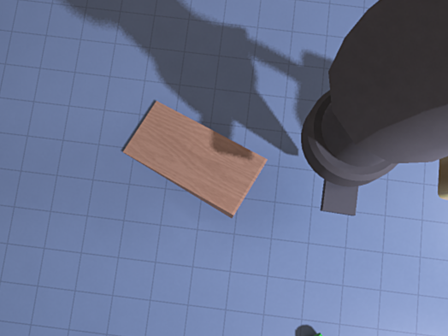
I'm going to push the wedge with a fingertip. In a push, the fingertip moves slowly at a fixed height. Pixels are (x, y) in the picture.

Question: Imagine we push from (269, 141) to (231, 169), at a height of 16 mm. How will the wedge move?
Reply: It slides, and turns clockwise by about 15° (seen from above).
